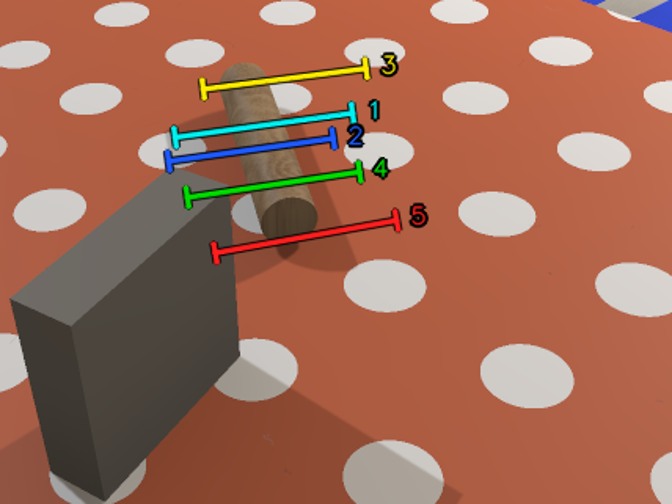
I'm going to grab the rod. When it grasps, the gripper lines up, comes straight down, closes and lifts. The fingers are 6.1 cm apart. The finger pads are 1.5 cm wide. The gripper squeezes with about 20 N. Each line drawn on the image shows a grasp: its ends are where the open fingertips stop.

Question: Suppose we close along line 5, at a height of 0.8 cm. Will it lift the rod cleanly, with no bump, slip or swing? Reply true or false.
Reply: false
